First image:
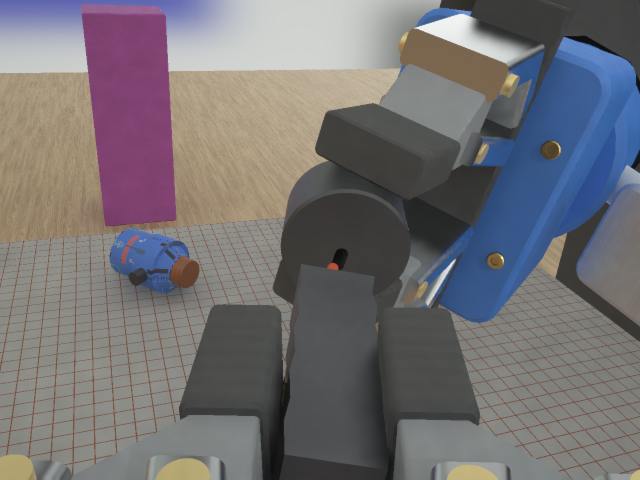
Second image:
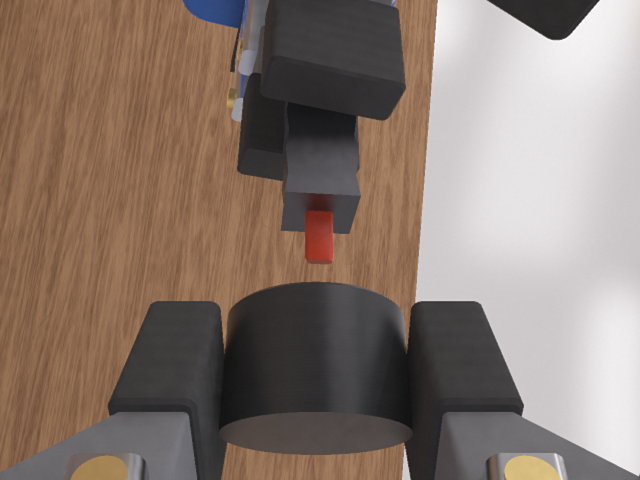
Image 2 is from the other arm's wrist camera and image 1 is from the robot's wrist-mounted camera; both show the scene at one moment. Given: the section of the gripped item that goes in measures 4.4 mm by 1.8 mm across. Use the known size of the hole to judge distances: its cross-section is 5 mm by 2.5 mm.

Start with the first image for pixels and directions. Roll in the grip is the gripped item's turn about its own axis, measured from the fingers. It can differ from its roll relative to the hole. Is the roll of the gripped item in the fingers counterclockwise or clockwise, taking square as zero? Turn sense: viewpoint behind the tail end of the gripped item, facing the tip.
clockwise
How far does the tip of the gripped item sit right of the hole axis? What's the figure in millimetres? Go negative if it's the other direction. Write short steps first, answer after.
Tip at (331, 272), hole at (339, 259)
Gap along the axis ≈ 10.4 mm
Pushed straight in, it lands at (332, 243)
Its miss has a component of 7.6 px left
Scale that way ≈ 5.36 px/mm
Offset = 7.6 / 5.36 = 1.4 mm
=> -1.4
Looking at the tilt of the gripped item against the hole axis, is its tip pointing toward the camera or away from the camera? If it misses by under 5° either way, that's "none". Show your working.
If it were straight, the gripped item would be seen about 31° from end-on
It's seen about 31° from end-on
Its tail end leans 31 - 31 = 0°
=> none
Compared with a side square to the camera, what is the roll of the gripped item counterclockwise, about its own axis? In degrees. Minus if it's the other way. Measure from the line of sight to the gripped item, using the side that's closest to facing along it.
-10
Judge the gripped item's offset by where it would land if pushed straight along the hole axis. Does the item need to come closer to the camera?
No.
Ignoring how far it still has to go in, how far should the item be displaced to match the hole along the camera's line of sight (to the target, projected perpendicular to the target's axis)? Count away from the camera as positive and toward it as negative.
+3.4 mm
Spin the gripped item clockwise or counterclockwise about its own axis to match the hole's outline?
clockwise
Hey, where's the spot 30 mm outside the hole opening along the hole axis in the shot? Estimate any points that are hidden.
(340, 363)
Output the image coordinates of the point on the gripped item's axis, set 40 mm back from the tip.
(327, 458)
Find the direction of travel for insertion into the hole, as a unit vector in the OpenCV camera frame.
[0.03, -0.47, 0.88]
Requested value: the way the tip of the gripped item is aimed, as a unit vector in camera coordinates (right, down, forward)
[0.03, -0.47, 0.88]
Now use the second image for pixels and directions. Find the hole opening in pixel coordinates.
(299, 319)
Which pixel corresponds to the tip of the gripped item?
(319, 261)
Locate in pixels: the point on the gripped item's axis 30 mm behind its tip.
(317, 111)
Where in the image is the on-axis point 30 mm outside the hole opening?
(301, 149)
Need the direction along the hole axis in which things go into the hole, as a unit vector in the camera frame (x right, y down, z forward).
[0.00, 0.87, -0.50]
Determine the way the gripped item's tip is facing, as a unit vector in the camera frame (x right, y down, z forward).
[0.01, 0.87, -0.50]
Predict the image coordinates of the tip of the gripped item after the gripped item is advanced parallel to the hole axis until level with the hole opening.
(319, 325)
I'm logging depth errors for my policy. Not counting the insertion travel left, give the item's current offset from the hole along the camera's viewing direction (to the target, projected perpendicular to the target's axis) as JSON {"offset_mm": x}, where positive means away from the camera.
{"offset_mm": 2.3}
